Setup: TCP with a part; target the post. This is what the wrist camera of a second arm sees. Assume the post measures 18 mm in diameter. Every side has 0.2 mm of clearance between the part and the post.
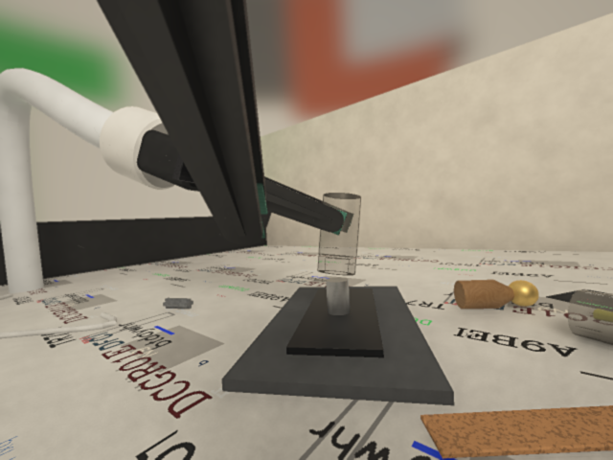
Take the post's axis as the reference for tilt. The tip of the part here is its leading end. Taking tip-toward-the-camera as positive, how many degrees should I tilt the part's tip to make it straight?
-5 degrees
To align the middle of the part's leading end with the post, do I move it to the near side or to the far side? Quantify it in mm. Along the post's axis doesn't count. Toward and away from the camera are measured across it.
Unclear from this view: somewhere between 1.0 mm to the far side and 17.0 mm to the far side. I'd look again from closer, or from another side.
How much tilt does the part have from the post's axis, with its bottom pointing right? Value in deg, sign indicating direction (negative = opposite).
-8
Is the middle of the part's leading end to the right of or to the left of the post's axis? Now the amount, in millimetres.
left, 0.4 mm
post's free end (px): (337, 279)
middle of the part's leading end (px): (336, 272)
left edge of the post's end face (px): (325, 280)
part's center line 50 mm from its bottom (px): (341, 208)
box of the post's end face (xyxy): [325, 277, 348, 282]
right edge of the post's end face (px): (348, 279)
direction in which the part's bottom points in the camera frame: [-0.08, 1.00, -0.04]
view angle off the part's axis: 84 deg
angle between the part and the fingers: 73 deg
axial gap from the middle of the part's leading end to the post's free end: 7.0 mm
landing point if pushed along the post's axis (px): (336, 281)
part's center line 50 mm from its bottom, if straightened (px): (332, 208)
